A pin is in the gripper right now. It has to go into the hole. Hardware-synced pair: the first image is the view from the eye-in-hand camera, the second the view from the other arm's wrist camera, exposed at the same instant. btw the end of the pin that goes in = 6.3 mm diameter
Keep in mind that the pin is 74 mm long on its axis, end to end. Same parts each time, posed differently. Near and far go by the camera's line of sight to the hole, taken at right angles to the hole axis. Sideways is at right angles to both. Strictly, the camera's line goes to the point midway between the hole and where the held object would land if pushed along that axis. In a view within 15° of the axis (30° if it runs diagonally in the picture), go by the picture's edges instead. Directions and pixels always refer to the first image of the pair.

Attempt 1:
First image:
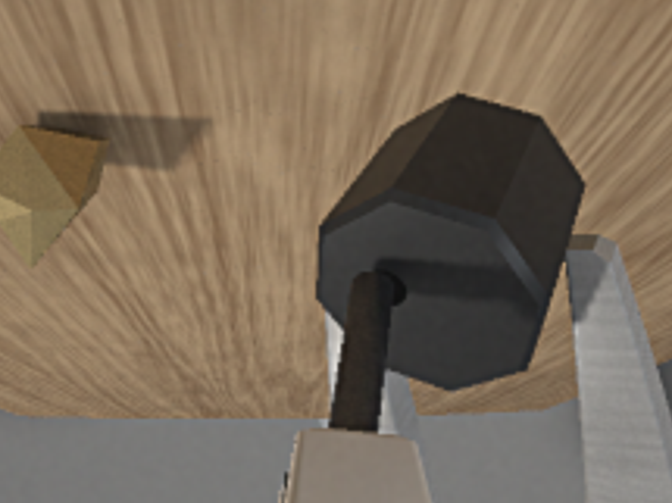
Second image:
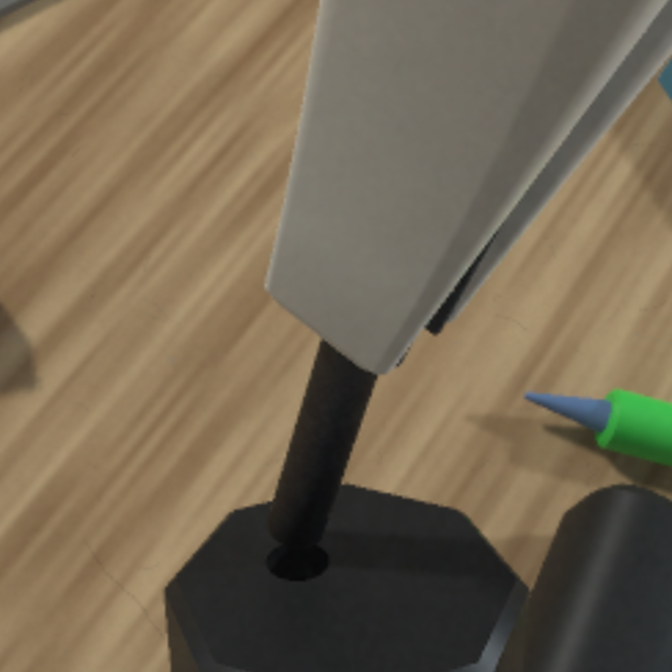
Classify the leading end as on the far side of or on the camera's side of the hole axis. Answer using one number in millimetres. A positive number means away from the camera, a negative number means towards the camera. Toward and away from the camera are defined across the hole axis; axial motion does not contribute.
-1.6
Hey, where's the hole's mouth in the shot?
[385, 288]

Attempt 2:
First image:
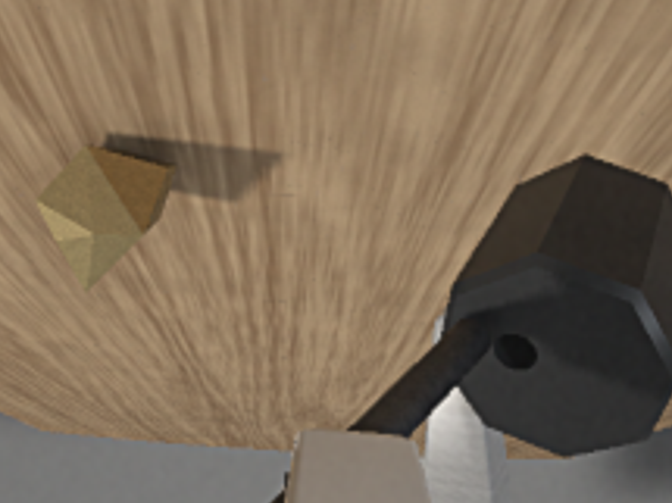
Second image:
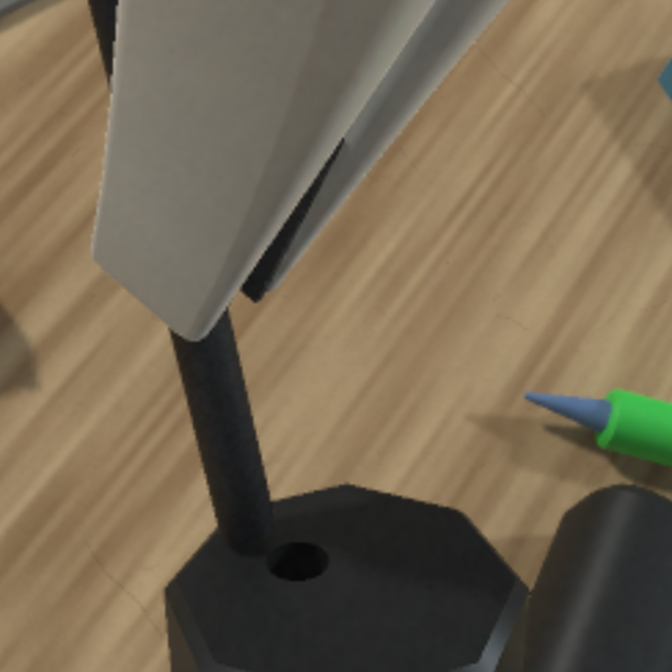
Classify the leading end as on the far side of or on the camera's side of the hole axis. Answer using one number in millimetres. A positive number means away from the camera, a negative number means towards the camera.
-0.3
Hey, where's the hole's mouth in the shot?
[515, 352]

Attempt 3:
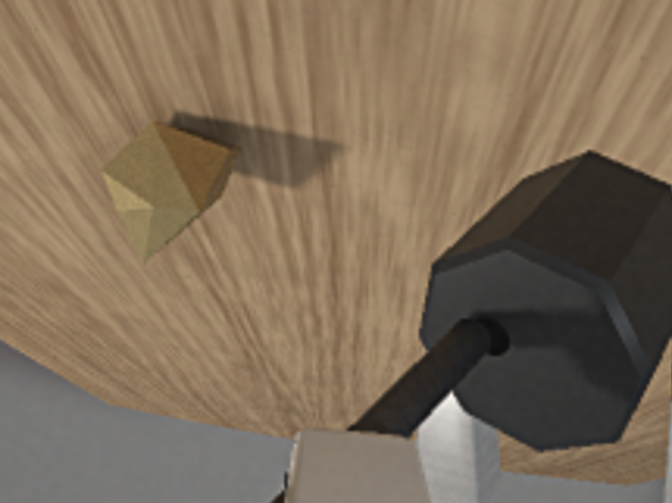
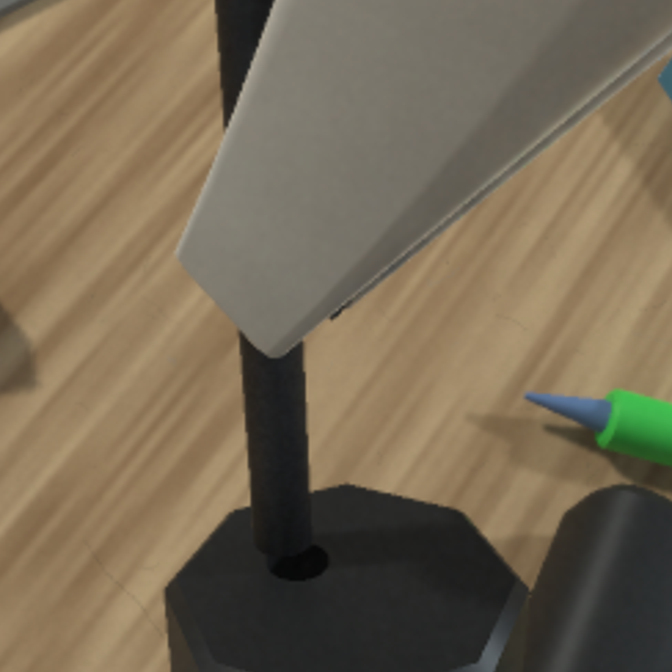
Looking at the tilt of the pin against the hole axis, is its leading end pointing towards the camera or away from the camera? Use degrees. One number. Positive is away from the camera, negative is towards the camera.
0
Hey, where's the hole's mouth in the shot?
[489, 337]

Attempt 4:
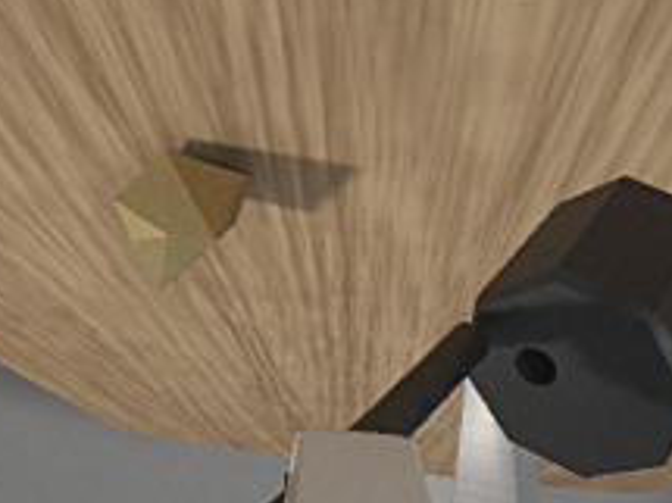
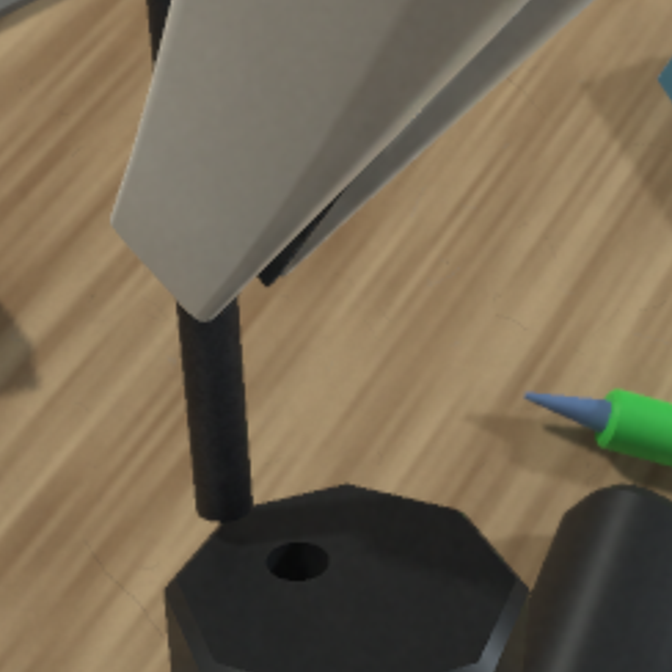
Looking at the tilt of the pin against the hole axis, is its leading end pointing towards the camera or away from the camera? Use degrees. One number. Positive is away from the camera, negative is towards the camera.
1
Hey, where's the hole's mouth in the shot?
[535, 367]
